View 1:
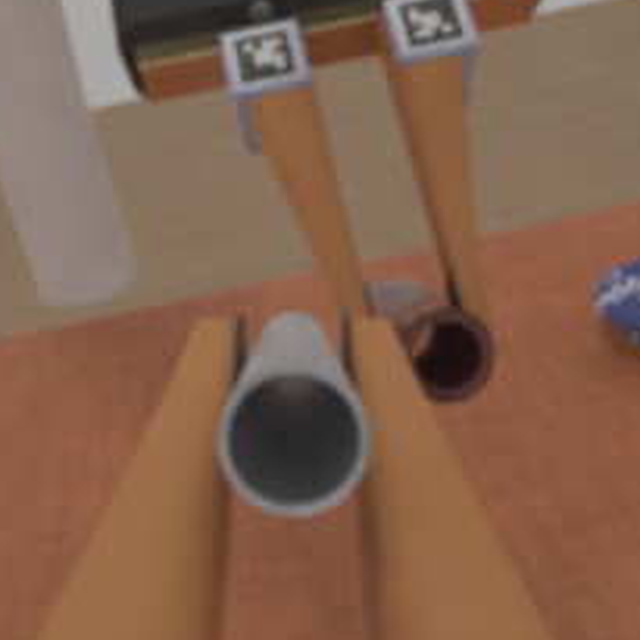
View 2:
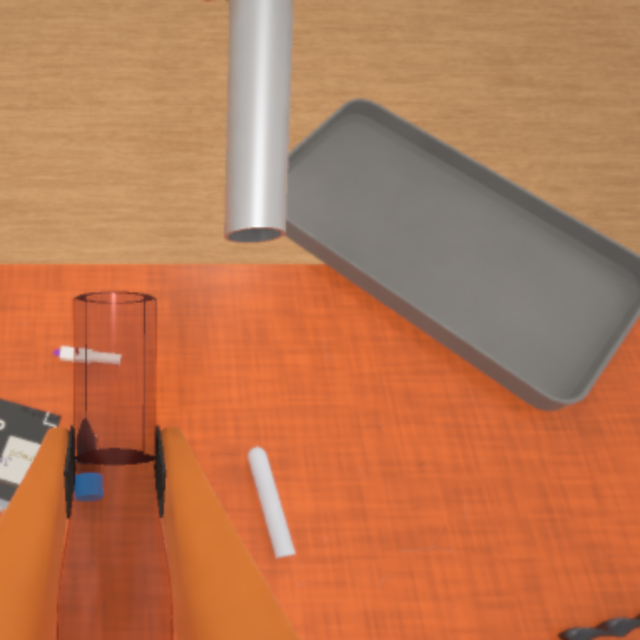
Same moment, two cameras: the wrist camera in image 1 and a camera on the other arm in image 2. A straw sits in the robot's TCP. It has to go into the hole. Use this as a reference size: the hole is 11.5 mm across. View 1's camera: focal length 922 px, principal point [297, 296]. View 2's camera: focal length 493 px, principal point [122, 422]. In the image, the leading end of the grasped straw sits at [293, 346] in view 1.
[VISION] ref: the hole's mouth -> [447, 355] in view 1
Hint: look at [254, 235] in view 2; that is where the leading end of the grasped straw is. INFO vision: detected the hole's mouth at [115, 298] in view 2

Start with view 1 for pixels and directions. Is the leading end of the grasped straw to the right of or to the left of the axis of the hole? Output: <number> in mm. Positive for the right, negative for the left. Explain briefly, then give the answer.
Leading end at [293, 346], hole at [447, 355]
Gap along the axis ≈ 9.7 mm
Pushed straight in, it lands at [293, 341]
Its miss has a component of 153.6 px to the left
Scale that way ≈ 6.04 px/mm
Offset = 153.6 / 6.04 = 25.4 mm
Final answer: -25.4
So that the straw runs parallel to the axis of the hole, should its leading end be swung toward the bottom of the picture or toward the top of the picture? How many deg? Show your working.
Leading end at [293, 346]
50 mm back along its center line: [293, 385]
If it were straight, that would be at [293, 385]
The difference has a component of 0.0 px toward the top of the picture
At about 9.9 px/mm, that's 0.0 / 9.9 = 0.0 mm
Its back end leans asin(0.0 / 50) = 0° that way
Final answer: 0°
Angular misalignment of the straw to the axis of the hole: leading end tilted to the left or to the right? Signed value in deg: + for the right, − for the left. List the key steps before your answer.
Leading end at [293, 346]
50 mm back along its center line: [293, 385]
If it were straight, that would be at [293, 385]
The difference has a component of 0.0 px to the left
At about 9.92 px/mm, that's 0.0 / 9.92 = 0.0 mm
Its back end leans asin(0.0 / 50) = 0° that way
Final answer: 0
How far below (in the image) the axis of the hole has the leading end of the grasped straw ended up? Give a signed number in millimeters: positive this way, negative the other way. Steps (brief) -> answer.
Leading end at [293, 346], hole at [447, 355]
Gap along the axis ≈ 9.7 mm
Pushed straight in, it lands at [293, 341]
Its miss has a component of 14.1 px toward the top of the picture
Scale that way ≈ 6.03 px/mm
Offset = 14.1 / 6.03 = 2.3 mm
Final answer: -2.3
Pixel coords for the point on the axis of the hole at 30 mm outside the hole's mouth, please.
[484, 375]
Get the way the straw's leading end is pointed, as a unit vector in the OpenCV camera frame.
[0.00, -0.03, 1.00]
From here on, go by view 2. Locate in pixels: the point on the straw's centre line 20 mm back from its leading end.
[257, 114]
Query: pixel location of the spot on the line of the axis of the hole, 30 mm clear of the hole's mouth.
[115, 133]
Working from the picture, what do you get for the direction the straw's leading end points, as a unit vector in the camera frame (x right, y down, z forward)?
[0.00, 0.99, 0.10]
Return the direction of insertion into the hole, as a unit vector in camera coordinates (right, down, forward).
[0.00, 0.99, 0.10]
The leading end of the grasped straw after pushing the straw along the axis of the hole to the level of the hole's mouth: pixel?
[252, 292]
